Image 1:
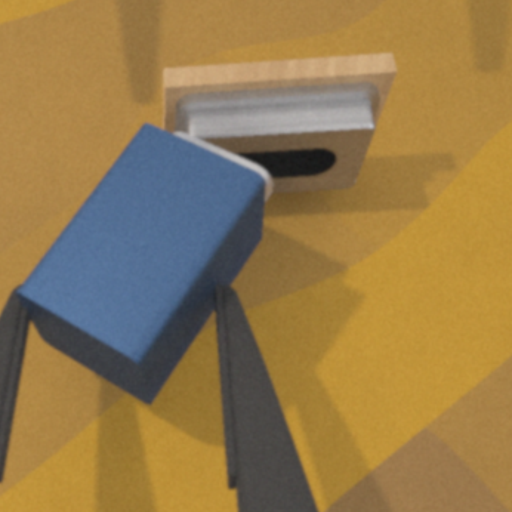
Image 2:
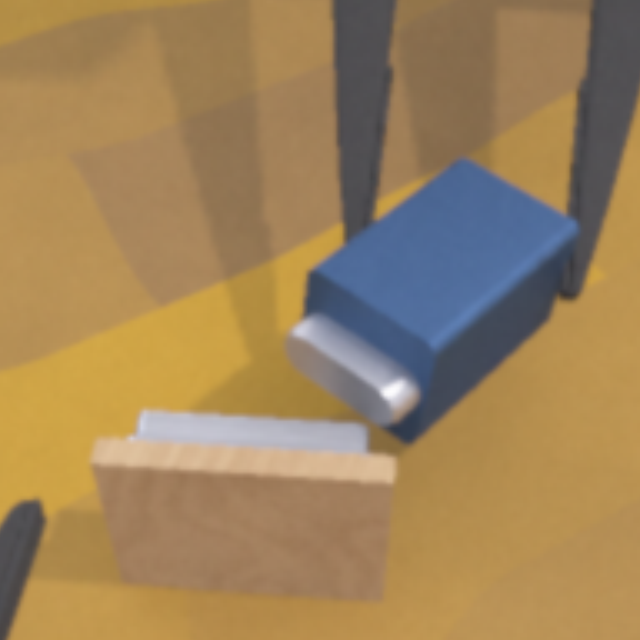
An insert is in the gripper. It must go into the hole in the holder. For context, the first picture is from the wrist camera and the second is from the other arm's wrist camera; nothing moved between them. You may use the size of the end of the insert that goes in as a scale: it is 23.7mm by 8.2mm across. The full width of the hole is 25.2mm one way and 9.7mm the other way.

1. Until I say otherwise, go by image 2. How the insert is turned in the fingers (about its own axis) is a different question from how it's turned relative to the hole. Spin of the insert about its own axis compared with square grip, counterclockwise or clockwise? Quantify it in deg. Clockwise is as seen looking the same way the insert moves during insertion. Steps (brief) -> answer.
Across its tip, its midline runs from (285, 344) to (391, 417)
Square in the fingers, that would run from (285, 349) to (392, 412)
So it's rolled about 6° counterclockwise
Answer: 6 degrees counterclockwise

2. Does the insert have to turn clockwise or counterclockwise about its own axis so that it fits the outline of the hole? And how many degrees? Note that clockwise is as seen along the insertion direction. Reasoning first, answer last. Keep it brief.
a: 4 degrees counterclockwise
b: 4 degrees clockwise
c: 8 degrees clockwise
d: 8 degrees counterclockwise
Across its tip, its midline runs from (285, 344) to (391, 417)
Matched to the hole, that would run from (285, 348) to (392, 413)
So it's rolled about 4° counterclockwise
Answer: b

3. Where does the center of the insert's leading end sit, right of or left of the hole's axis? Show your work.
Tip at (337, 379), hole at (256, 457)
Gap along the axis ≈ 7.2 mm
Pushed straight in, it lands at (334, 414)
Its miss has a component of 72.7 px right
Scale that way ≈ 6.22 px/mm
Offset = 72.7 / 6.22 = 11.7 mm
Answer: Right

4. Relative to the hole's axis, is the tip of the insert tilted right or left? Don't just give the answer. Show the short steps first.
Tip at (337, 379)
30 mm back along its center line: (449, 287)
If it were straight, that would be at (350, 249)
The difference has a component of 101.9 px right
At about 5.8 px/mm, that's 101.9 / 5.8 = 17.6 mm
Its rear end leans asin(17.6 / 30) = 36° that way, so its tip points left
Answer: Left

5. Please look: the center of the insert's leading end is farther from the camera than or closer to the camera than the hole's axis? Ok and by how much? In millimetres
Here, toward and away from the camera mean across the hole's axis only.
13.3 mm closer
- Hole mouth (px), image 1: (275, 164)
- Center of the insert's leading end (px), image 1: (220, 160)
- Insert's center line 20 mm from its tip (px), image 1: (164, 239)
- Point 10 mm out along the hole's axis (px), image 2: (262, 411)
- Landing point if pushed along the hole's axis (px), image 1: (217, 131)

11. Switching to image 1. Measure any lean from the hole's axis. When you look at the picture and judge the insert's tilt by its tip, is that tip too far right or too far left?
The tip is too far right.

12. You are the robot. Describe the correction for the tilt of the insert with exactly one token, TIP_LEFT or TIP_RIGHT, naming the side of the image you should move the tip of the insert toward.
TIP_LEFT
